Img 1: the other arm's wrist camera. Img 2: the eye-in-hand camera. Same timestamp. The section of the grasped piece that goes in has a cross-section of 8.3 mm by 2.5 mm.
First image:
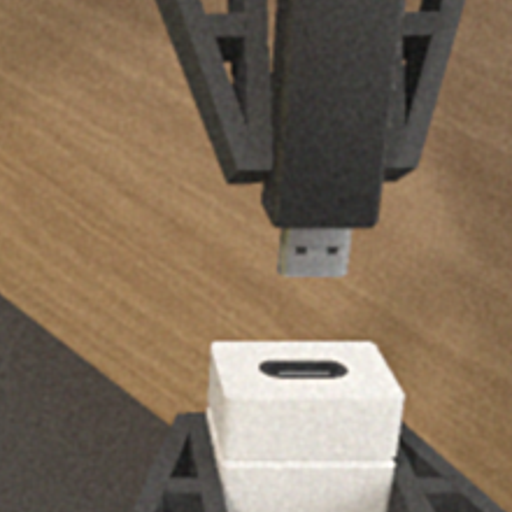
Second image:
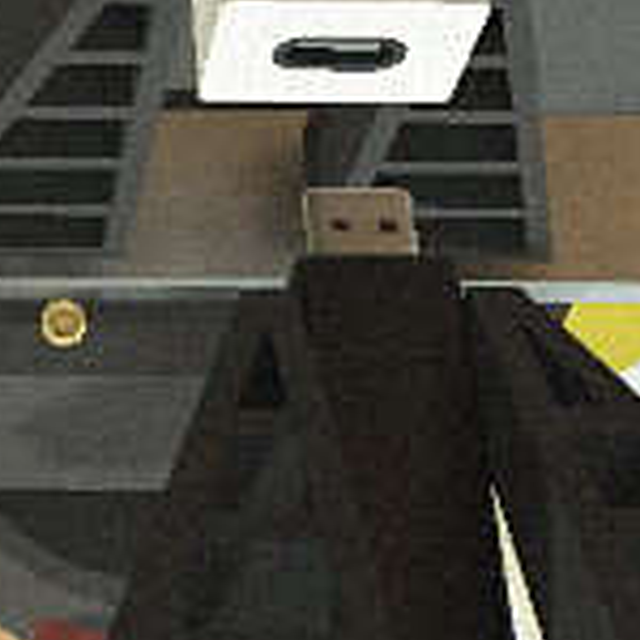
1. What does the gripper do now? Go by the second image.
It's lined up and straight, so slide it straight in.
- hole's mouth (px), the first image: [303, 369]
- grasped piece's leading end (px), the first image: [311, 273]
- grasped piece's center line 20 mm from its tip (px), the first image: [328, 106]
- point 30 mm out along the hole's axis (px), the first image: [326, 130]
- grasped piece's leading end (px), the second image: [355, 194]
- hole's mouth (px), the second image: [339, 54]
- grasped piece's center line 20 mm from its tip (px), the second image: [387, 441]
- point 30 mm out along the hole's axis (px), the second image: [383, 405]
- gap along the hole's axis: 13 mm
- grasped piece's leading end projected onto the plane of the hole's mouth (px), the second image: [338, 53]
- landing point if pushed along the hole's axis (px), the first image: [302, 368]
